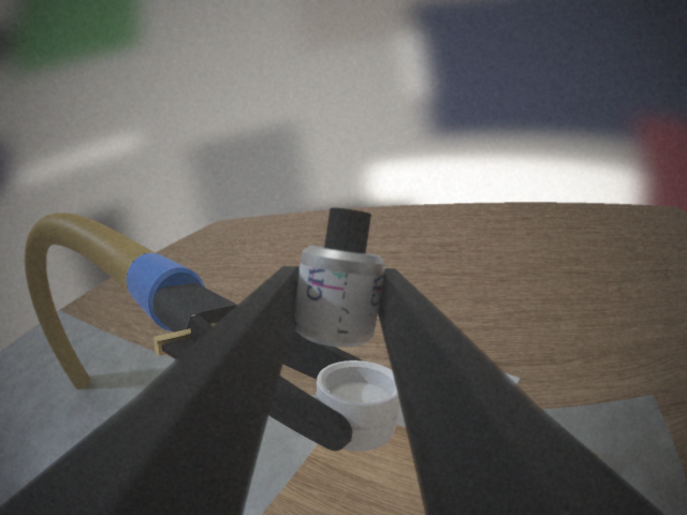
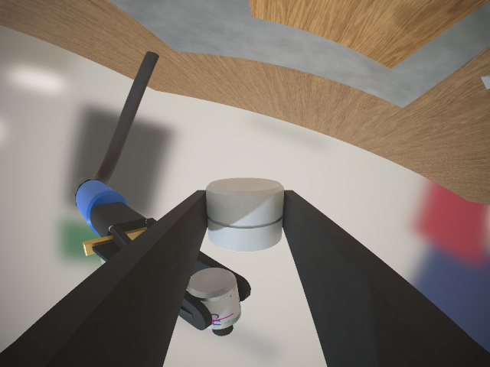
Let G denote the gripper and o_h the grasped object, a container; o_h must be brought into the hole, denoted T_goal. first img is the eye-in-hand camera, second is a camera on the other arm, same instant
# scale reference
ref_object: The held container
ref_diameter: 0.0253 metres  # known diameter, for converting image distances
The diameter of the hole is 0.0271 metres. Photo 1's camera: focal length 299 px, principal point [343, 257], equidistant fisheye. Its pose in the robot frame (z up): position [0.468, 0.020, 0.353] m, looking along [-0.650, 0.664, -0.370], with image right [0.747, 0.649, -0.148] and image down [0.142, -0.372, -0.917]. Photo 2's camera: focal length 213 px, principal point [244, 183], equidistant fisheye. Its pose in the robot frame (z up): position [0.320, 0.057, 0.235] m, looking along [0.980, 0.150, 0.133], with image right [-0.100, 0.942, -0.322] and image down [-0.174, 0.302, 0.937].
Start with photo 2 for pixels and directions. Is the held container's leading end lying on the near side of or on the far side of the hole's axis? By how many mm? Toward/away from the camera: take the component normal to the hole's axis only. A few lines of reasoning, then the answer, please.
Photo 2: leading end at [210, 279], hole at [244, 235]
Photo 1: leading end at [332, 334], hole at [360, 380]
Let g be the gap along the axis, d the offset away from photo 2's camera, and s the offset to the right in photo 2
s ≈ -17.3 mm
In photo 2 it looks 22.6 mm out along the axis: 0.91 g - 0.41 d - 0.04 s = 22.6
In photo 1 it looks -10.3 mm across the axis (right is positive): 0.82 d + 0.57 s = -10.3
Solving: g = 23.8 mm, d = -0.5 mm
=> 0.5 mm to the near side

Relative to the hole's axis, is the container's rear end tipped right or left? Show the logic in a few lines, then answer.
Leading end at [210, 279]
30 mm back along its center line: [220, 319]
If it were straight, that would be at [214, 319]
The difference has a component of 5.6 px right
At about 1.76 px/mm, that's 5.6 / 1.76 = 3.2 mm
Its rear end leans asin(3.2 / 30) = 6° that way, so its leading end points left
=> Right
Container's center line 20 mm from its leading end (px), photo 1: [341, 272]
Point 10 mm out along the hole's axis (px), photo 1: [363, 357]
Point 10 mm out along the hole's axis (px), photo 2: [244, 254]
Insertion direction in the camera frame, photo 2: [0.00, -0.98, -0.18]
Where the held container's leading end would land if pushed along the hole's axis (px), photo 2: [206, 236]
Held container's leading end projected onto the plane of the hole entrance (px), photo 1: [328, 396]

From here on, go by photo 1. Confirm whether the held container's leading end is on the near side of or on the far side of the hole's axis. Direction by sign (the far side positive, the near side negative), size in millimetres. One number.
-13.3

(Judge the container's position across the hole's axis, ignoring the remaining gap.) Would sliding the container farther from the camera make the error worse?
No

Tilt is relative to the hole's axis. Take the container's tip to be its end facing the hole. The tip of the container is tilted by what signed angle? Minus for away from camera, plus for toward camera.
+5°

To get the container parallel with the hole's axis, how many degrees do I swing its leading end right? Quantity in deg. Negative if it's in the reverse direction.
4

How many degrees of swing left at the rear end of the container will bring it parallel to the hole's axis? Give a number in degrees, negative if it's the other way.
4
